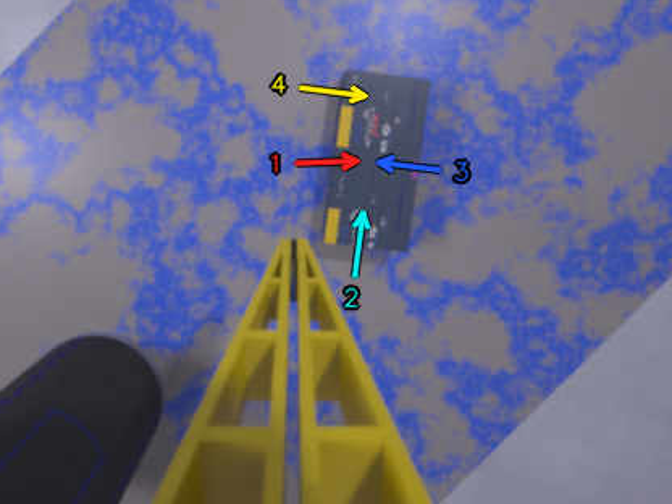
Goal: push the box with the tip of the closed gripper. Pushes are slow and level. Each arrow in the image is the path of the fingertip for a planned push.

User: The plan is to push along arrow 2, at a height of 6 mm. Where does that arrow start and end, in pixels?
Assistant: From (354, 276) to (363, 213)

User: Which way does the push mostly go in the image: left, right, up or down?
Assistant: up

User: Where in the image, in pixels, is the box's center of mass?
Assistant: (372, 161)

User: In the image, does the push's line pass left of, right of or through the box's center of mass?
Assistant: Through it

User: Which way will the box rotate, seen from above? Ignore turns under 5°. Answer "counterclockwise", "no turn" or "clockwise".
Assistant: no turn
